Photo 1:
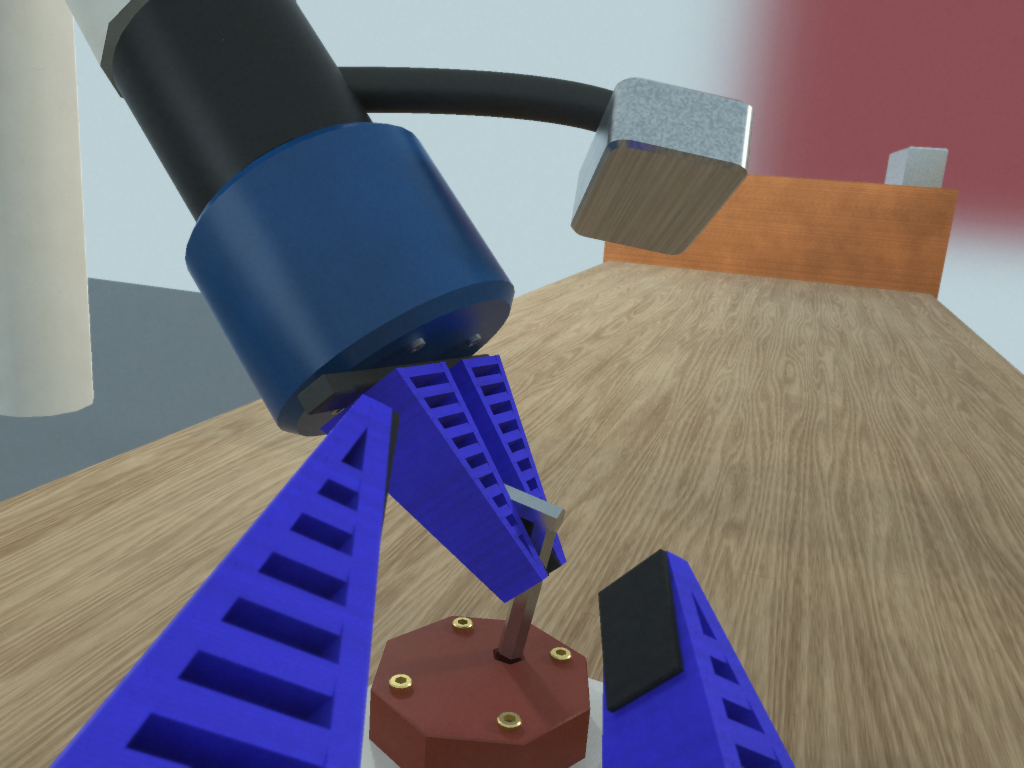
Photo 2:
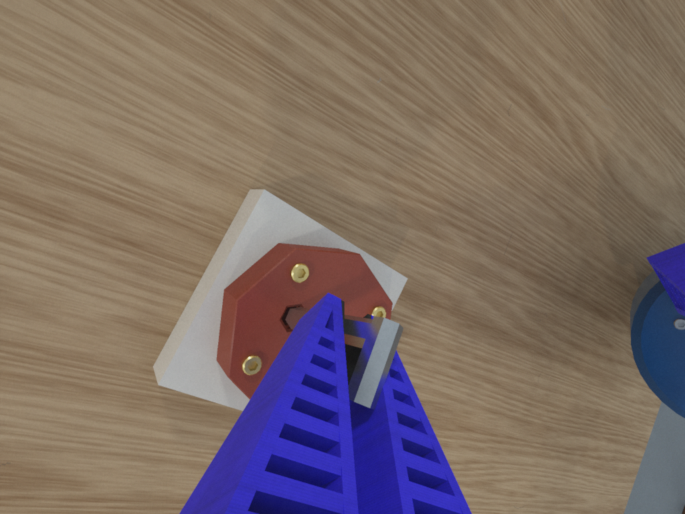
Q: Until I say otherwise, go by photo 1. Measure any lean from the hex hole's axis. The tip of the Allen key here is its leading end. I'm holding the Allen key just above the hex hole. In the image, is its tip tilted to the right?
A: No
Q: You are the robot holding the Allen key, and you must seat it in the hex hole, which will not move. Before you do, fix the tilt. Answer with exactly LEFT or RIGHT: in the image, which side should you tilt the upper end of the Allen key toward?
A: LEFT
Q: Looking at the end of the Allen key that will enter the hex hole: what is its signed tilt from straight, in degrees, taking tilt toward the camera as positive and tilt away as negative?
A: -4°
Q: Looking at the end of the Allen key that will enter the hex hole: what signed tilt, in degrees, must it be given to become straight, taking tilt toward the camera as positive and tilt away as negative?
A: 4°
